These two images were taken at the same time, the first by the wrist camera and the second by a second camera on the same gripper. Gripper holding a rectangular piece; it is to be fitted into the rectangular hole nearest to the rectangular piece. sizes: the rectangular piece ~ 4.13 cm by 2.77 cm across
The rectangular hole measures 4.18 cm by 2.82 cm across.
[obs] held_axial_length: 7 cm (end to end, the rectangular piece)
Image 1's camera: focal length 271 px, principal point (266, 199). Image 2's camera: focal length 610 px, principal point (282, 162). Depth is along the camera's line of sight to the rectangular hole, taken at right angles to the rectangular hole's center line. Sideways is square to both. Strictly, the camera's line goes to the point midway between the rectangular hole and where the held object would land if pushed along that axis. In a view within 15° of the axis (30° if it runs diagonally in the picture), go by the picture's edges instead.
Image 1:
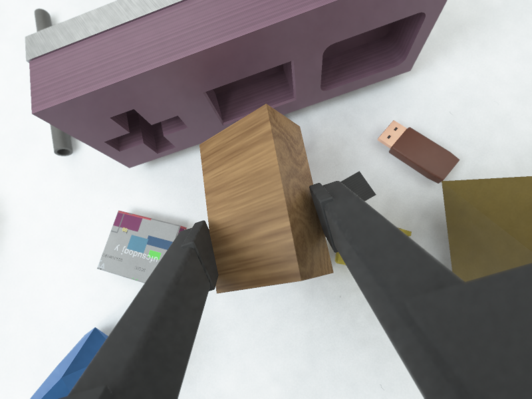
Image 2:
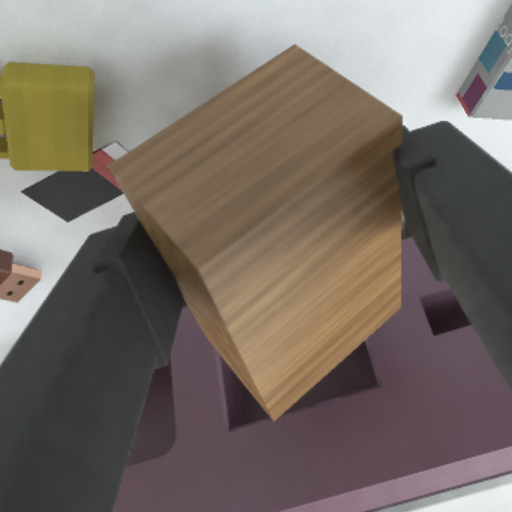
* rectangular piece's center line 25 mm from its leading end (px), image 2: (289, 273)
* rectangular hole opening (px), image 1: (254, 96)
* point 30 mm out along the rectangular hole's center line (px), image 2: (262, 312)
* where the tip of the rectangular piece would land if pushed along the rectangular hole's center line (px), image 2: (319, 353)
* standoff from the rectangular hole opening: 20.9 mm

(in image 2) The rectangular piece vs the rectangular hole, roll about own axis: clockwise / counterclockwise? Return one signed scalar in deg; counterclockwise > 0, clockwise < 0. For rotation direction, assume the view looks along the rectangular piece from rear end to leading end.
28

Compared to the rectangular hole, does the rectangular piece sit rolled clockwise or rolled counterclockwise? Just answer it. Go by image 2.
counterclockwise
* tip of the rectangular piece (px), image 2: (302, 322)
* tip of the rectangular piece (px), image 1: (249, 135)

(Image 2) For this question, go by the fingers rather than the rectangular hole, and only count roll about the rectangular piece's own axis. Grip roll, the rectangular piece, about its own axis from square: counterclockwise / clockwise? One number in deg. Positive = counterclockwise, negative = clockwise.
28

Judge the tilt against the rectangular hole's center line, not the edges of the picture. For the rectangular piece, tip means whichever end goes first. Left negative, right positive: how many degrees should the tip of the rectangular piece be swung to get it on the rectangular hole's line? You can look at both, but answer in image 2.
6°

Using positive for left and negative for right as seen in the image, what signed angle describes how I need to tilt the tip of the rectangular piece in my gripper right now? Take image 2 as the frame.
-6°
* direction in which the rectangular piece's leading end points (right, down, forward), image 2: [0.14, 0.63, 0.76]
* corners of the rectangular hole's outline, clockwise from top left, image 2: (215, 332), (349, 291), (377, 384), (228, 428)
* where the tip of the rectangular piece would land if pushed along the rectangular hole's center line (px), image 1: (238, 100)
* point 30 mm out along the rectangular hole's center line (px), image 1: (270, 147)
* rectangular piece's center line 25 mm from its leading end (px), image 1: (257, 183)
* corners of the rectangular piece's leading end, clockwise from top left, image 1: (199, 144), (266, 103), (299, 126), (237, 158)
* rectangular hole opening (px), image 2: (291, 356)

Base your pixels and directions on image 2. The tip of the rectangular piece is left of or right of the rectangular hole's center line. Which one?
right

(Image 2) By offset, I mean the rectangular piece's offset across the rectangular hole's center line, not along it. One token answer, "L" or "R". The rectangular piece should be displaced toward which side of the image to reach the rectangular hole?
L

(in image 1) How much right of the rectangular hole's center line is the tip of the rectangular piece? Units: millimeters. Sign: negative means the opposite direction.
-8.0

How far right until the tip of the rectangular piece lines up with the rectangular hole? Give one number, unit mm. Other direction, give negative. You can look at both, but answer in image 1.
8.0
